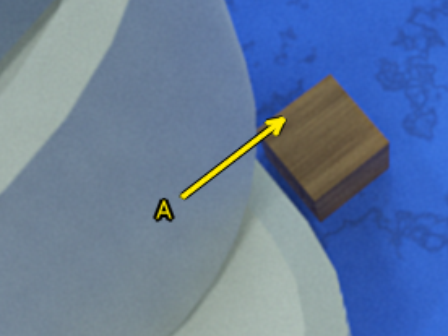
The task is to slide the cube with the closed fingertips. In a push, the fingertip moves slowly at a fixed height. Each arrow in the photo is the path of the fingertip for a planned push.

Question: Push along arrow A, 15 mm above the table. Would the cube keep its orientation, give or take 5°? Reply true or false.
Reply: false
